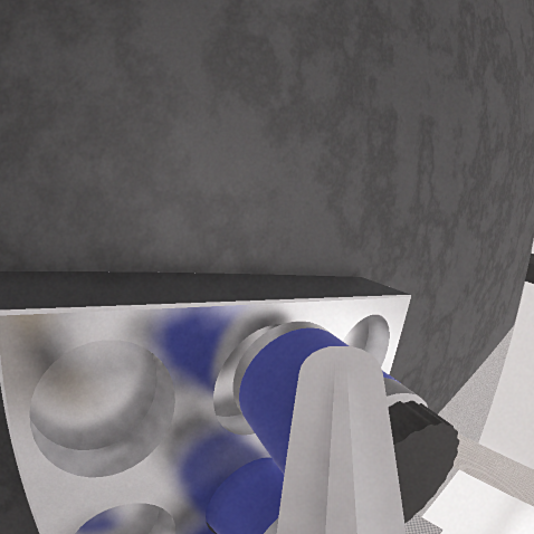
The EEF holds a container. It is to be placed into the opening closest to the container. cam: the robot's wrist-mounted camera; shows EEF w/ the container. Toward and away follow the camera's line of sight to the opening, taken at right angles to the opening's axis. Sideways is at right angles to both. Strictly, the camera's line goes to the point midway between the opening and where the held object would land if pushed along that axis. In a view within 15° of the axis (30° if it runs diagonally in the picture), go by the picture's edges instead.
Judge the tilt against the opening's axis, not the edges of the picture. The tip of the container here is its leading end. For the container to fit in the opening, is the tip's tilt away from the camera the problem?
Yes
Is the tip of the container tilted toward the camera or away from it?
away
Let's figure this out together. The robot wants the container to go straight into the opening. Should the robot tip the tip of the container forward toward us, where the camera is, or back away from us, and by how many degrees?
Forward toward us, 11 degrees.
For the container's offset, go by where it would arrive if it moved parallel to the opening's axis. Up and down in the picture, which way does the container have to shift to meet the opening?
Down
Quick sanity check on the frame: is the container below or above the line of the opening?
Above
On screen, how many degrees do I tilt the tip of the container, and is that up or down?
10°, down
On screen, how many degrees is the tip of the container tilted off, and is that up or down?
10°, up
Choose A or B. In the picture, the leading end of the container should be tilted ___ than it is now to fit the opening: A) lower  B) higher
A
